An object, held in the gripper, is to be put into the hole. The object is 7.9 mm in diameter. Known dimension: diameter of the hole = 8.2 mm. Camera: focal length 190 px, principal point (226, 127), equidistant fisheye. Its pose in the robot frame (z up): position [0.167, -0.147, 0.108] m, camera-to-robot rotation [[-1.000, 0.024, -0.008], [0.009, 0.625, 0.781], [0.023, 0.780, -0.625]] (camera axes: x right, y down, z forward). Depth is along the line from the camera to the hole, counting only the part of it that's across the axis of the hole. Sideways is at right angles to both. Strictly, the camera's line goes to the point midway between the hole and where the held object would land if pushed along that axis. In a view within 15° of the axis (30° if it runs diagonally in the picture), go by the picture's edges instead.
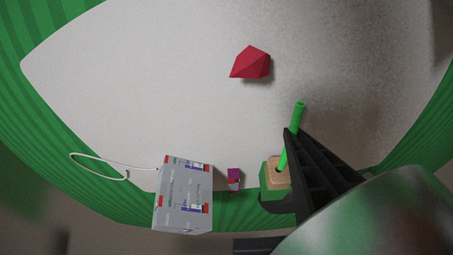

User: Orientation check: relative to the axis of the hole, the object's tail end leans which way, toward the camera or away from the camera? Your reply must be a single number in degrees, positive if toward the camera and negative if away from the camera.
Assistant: -8
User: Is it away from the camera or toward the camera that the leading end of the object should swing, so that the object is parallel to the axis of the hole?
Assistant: away
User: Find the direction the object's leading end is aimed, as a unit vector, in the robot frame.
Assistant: [0.00, 0.99, 0.16]
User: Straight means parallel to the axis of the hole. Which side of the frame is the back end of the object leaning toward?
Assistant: Left
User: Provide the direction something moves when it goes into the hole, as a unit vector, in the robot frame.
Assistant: [0.00, 1.00, 0.00]
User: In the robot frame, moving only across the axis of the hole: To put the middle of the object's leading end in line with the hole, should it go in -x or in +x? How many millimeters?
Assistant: -x, 0.8 mm
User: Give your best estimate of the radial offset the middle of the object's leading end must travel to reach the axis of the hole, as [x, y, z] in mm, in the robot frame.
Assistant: [-0.8, 0.0, -3.8]
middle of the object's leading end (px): (281, 167)
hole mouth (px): (278, 169)
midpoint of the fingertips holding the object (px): (291, 131)
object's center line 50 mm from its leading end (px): (292, 131)
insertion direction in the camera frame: [0.01, 0.62, 0.78]
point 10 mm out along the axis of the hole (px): (280, 165)
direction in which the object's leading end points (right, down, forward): [0.01, 0.74, 0.67]
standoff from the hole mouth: 12.4 mm
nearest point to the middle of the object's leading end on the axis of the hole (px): (281, 164)
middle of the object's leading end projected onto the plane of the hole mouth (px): (278, 172)
